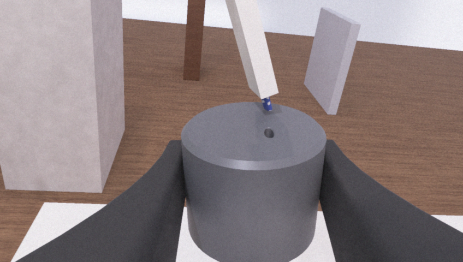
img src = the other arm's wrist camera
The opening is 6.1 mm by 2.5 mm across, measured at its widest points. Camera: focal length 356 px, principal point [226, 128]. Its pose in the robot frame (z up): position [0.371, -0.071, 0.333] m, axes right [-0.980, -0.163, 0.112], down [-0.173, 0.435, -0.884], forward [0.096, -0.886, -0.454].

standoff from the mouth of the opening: 1.5 mm
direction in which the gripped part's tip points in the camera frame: [0.28, 0.86, 0.44]

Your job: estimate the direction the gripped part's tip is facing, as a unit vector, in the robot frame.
[-0.38, -0.06, -0.92]
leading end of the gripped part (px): [267, 107]

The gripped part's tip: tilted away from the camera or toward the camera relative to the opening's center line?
away

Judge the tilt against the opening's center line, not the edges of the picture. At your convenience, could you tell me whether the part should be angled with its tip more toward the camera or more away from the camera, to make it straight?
Toward

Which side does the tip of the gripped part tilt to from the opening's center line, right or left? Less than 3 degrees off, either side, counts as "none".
right

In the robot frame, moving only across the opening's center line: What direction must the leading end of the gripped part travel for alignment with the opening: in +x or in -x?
-x
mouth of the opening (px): [269, 132]
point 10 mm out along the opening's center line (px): [270, 97]

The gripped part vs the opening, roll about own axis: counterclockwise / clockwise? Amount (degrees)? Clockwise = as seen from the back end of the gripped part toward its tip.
counterclockwise, 15 degrees

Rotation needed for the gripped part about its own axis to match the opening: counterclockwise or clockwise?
clockwise
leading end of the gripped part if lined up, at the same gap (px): [269, 127]
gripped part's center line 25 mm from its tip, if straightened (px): [271, 21]

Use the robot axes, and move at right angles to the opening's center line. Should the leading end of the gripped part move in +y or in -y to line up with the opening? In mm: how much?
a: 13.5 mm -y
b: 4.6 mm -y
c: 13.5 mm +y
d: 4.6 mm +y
c
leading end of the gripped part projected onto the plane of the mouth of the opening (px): [267, 112]
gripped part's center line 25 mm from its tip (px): [246, 25]

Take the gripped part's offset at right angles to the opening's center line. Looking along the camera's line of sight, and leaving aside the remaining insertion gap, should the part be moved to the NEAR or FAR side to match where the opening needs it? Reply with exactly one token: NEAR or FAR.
NEAR

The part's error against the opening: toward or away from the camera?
Away

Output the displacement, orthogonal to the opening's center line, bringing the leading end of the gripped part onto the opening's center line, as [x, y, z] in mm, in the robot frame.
[-1.2, 13.5, 0.2]
